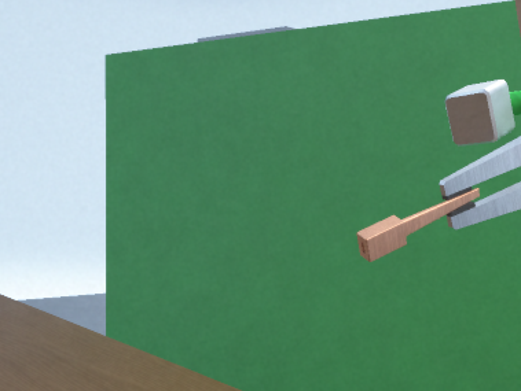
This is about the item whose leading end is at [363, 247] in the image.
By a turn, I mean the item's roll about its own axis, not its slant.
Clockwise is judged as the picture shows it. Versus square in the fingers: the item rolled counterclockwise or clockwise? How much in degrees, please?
clockwise, 16°
